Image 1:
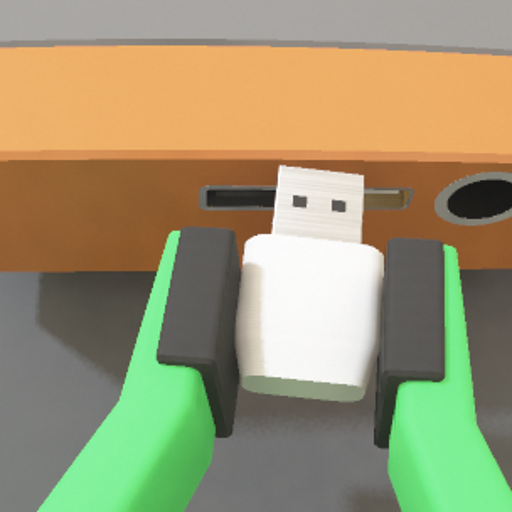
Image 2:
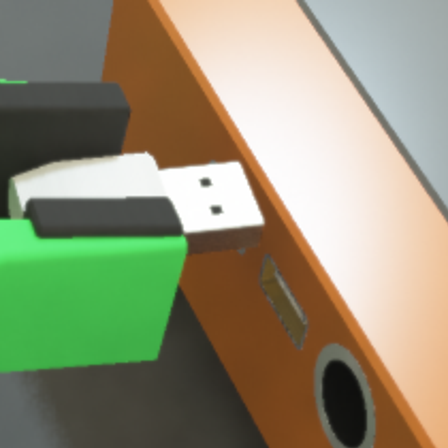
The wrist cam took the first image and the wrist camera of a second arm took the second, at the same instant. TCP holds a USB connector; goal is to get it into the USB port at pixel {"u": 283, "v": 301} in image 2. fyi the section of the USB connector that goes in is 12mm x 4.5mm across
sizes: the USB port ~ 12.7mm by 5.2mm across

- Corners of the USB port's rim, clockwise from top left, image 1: (329, 189), (411, 189), (404, 207), (324, 207)
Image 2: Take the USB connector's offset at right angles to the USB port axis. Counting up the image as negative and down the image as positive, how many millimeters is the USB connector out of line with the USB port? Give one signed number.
-13.7 mm
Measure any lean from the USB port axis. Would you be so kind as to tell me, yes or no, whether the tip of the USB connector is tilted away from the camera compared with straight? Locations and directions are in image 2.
No
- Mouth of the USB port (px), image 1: (367, 198)
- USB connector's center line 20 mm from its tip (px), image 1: (309, 307)
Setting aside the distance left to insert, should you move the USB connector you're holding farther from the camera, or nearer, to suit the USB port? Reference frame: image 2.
Farther
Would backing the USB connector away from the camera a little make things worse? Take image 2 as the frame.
No
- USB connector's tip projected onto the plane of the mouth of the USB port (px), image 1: (319, 158)
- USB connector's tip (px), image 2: (249, 204)
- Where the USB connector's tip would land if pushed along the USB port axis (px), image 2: (271, 199)
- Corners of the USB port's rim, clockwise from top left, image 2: (267, 255), (307, 322), (299, 348), (260, 281)
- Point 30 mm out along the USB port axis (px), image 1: (388, 382)
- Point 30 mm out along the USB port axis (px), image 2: (78, 347)
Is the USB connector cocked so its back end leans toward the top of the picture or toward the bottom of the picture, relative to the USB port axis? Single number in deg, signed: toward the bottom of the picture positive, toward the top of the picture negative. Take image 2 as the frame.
-6
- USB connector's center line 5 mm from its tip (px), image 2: (213, 208)
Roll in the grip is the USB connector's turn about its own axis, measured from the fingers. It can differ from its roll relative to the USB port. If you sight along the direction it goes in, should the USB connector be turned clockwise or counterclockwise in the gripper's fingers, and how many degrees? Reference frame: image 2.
Counterclockwise, 7 degrees
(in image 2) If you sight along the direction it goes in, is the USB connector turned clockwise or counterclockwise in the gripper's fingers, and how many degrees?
Clockwise, 7 degrees
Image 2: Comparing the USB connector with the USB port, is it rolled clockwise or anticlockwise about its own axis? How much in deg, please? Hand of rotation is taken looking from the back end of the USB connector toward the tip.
Anticlockwise, 1°
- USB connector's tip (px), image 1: (320, 177)
